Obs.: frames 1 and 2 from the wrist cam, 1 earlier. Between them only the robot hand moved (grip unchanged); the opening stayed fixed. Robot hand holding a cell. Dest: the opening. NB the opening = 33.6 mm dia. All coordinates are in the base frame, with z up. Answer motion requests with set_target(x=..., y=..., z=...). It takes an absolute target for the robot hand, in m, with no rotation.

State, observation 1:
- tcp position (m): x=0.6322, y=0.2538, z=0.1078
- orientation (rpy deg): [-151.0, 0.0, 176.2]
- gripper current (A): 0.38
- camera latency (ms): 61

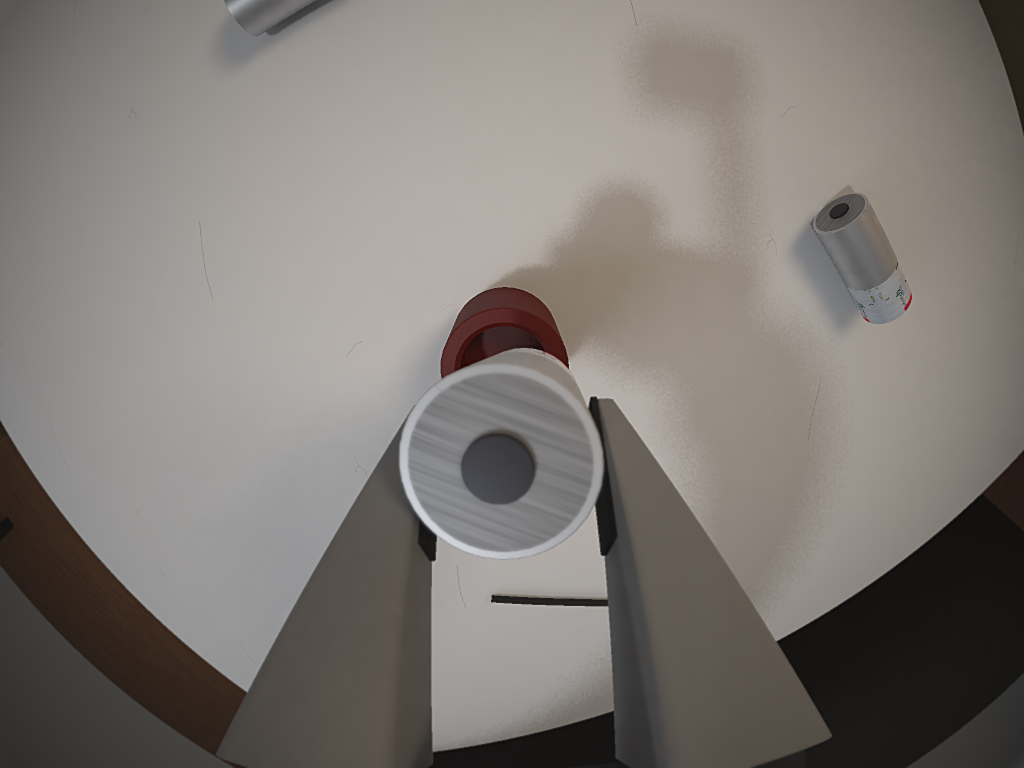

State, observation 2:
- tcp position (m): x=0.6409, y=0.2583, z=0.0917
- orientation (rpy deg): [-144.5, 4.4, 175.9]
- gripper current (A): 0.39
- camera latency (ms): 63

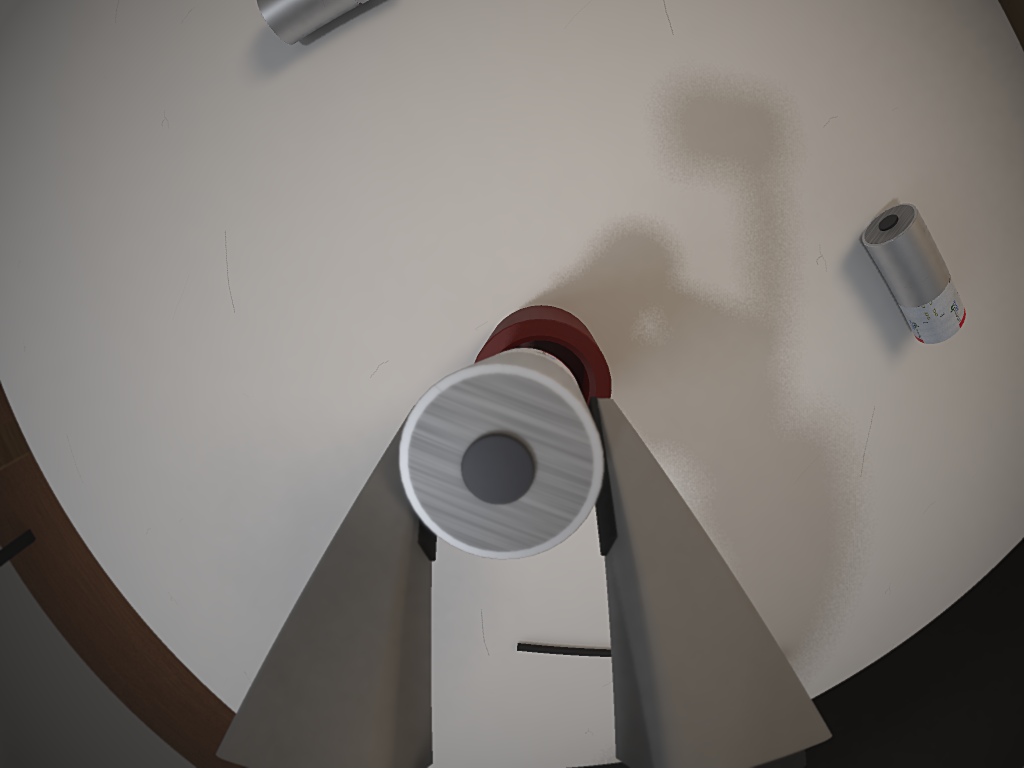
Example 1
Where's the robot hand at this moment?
x=0.6409, y=0.2583, z=0.0917
